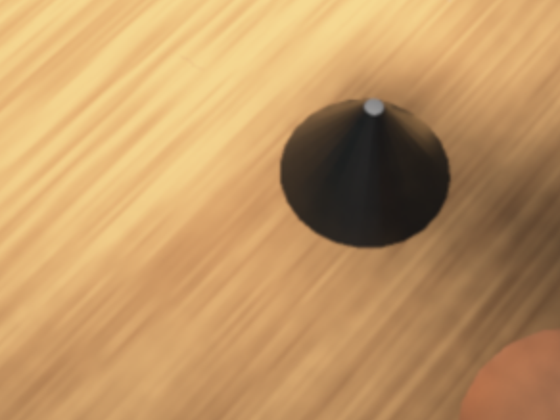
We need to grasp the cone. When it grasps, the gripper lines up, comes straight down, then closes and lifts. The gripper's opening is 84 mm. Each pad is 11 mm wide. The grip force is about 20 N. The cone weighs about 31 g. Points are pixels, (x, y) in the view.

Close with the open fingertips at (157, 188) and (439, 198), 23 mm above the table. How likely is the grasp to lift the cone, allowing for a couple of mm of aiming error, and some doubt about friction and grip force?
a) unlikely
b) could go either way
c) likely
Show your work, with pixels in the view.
Way in: clear.
Between the pads: nothing. They close 3 mm to the side of it.
Answer: a
